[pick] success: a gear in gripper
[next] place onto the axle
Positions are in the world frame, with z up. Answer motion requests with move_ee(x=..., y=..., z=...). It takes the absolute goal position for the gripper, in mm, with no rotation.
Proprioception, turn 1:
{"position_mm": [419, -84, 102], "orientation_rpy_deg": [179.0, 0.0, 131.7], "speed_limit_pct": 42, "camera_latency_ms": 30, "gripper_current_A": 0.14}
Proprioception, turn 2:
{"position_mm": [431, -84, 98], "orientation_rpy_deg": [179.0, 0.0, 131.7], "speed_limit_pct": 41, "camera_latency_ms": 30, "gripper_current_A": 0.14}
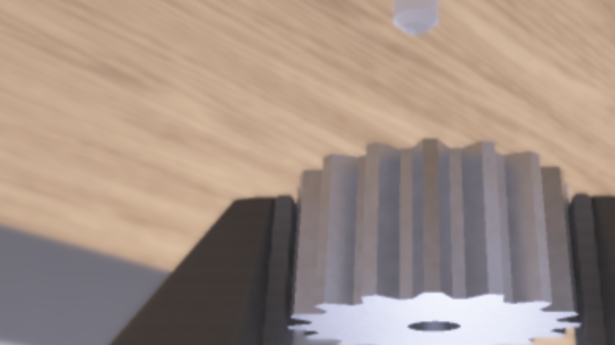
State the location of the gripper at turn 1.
[419, -84, 102]
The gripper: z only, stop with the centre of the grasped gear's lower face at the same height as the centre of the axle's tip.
move_ee(x=431, y=-84, z=82)
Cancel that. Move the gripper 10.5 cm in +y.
move_ee(x=431, y=21, z=98)
